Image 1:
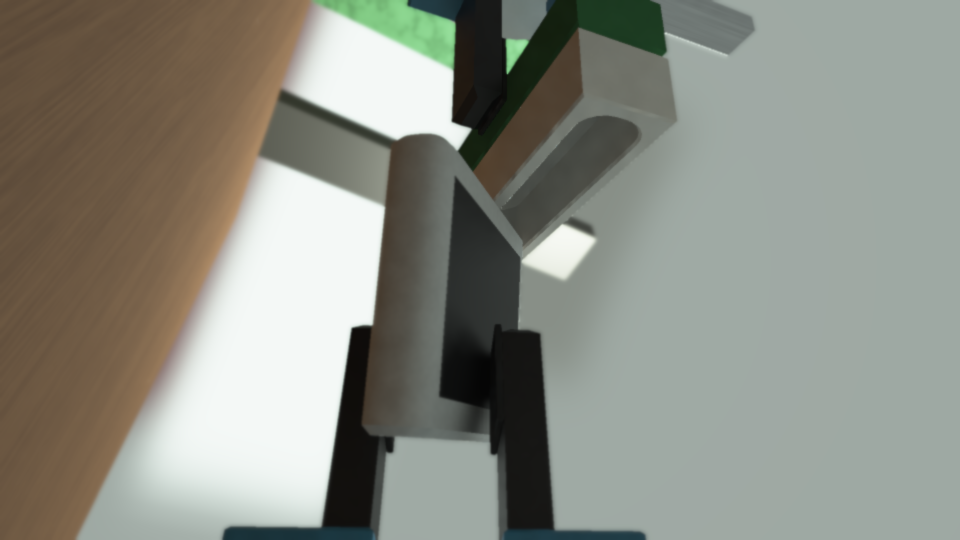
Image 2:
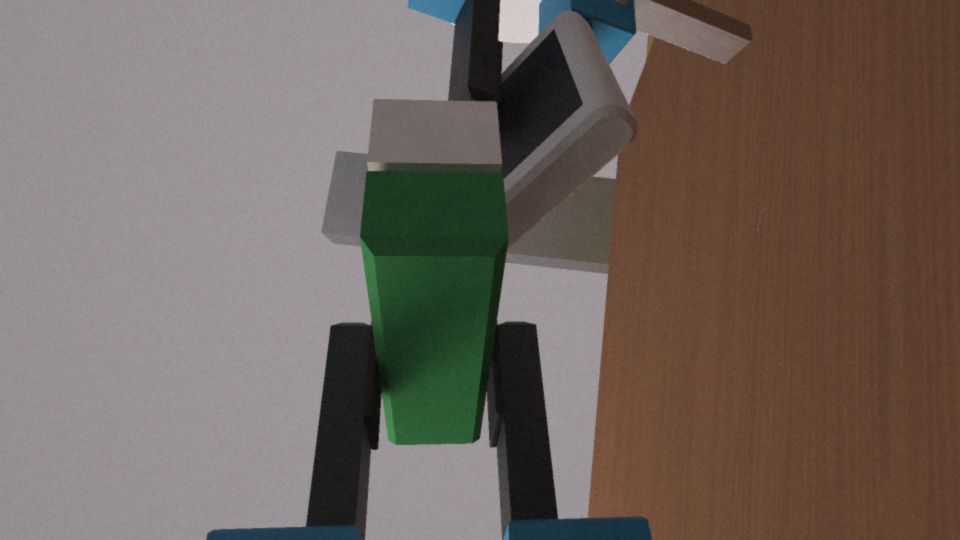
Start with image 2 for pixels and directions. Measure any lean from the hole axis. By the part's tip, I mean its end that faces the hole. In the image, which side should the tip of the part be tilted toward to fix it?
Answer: Left

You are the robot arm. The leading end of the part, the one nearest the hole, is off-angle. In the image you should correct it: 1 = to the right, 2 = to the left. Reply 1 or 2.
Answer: 2

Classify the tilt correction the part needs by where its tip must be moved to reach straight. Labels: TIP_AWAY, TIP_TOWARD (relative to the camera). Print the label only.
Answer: TIP_AWAY

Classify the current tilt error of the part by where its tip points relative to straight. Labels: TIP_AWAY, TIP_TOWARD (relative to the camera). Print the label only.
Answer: TIP_TOWARD

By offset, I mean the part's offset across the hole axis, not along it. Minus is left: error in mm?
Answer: 15.2 mm
